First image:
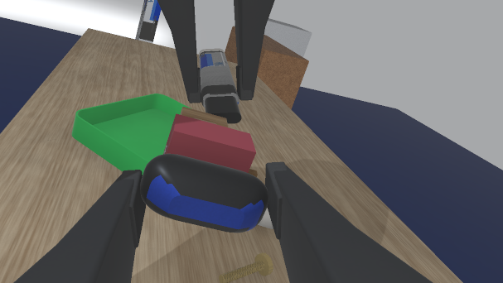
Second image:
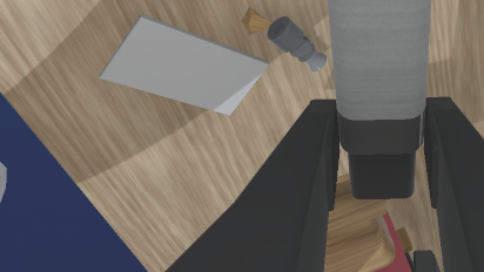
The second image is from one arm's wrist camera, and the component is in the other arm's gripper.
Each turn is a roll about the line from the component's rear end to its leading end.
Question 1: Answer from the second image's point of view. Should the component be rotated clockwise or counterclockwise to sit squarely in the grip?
clockwise
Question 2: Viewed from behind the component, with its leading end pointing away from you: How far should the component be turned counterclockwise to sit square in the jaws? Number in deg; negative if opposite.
20
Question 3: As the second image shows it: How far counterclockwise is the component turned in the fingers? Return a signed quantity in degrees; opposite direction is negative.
20
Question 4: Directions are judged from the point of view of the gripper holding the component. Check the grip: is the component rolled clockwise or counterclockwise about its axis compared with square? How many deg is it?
clockwise, 20°
